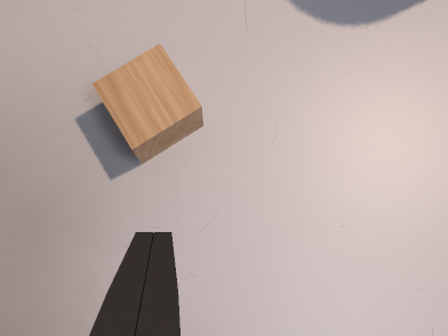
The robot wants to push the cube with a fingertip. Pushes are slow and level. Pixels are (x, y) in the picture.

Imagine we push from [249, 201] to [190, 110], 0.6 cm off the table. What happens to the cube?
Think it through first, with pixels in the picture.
In the picture, it goes mostly up.
The center of mass is at [150, 105]. Projected to the push's height, it's at [153, 112].
The push's line passes right of the center of mass.
Pushing up, right of the center of mass, turns it counterclockwise.
Answer: It slides, and turns counterclockwise by about 20° (seen from above).
